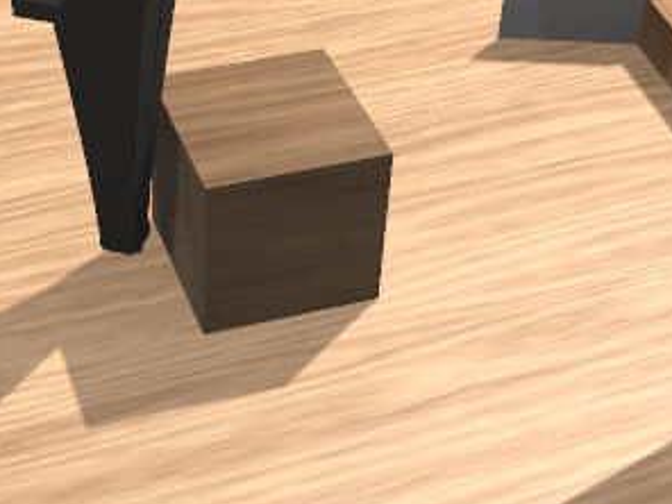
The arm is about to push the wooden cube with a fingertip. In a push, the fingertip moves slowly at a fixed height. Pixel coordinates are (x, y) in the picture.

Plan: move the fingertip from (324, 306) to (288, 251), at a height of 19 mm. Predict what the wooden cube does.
It slides along with almost no turn.

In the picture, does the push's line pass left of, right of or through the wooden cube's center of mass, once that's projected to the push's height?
Through it

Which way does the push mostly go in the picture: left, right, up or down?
up
